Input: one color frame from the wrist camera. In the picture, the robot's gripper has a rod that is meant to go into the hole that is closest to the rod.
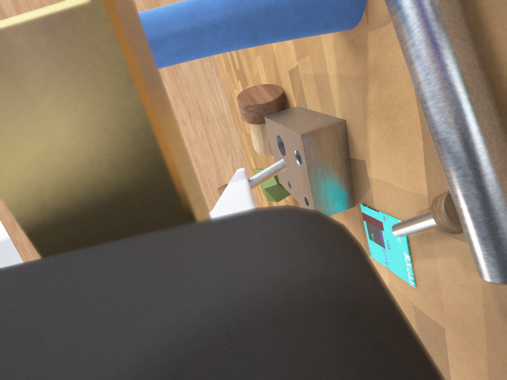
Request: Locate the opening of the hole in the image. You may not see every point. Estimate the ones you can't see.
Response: [298, 157]
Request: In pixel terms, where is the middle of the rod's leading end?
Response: [284, 163]
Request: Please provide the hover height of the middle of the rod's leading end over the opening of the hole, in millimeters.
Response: 8
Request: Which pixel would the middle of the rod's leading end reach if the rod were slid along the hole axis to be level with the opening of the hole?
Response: [299, 158]
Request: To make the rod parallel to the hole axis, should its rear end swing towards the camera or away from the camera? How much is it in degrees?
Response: 4° towards
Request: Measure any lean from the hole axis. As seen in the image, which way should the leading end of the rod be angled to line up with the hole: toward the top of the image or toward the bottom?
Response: bottom
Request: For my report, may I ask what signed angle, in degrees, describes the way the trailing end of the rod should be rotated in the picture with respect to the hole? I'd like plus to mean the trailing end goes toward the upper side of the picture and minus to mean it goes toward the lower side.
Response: +12°
